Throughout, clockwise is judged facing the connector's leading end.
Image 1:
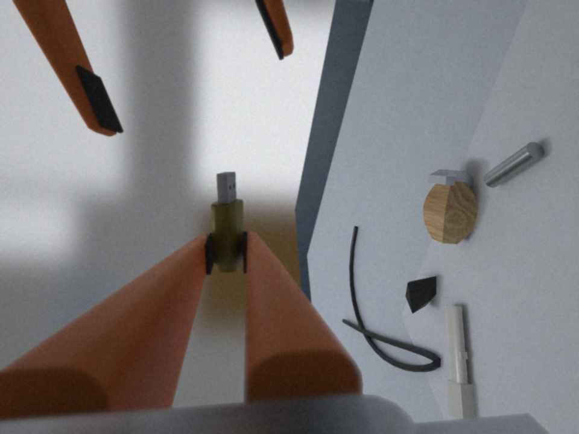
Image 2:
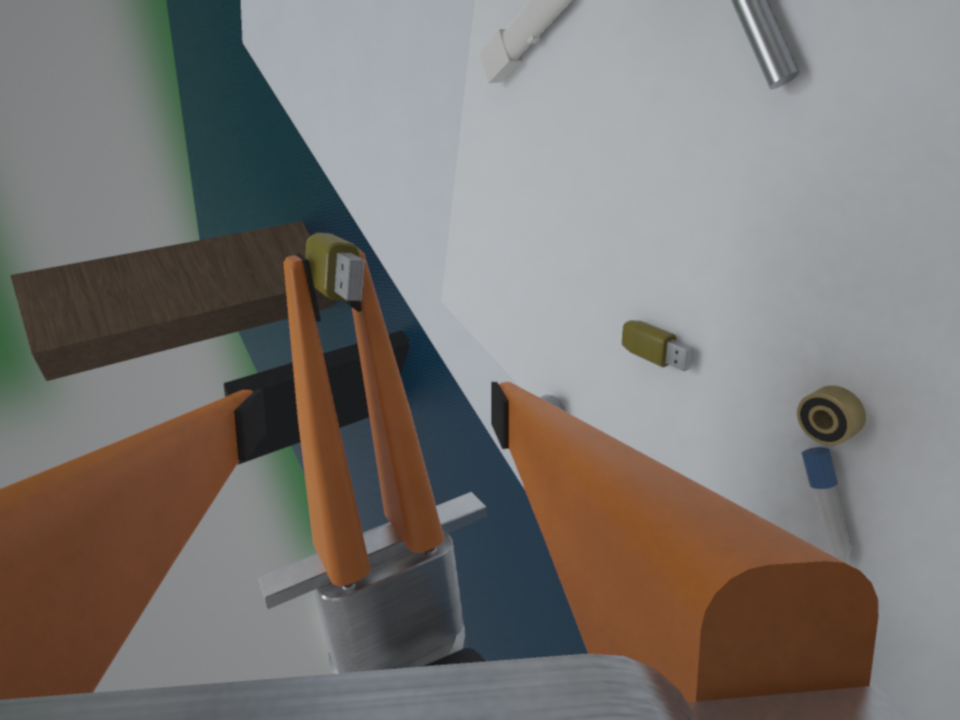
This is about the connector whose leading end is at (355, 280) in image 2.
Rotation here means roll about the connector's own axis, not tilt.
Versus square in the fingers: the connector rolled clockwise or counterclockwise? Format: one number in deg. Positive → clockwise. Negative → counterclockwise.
15
